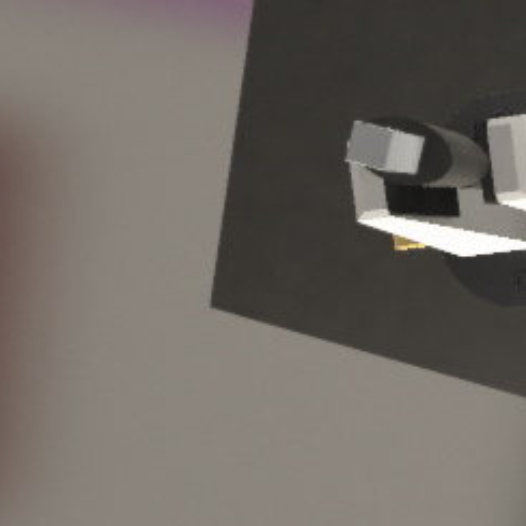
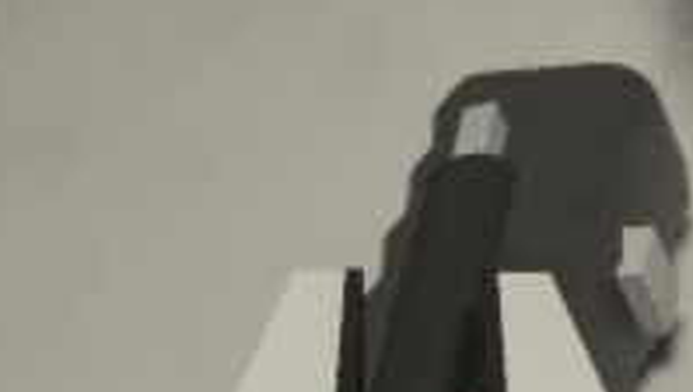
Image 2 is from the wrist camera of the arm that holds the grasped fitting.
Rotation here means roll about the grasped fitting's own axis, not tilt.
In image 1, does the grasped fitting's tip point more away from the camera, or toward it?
toward
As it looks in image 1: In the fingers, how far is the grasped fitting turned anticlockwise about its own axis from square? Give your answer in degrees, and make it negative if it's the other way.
-22
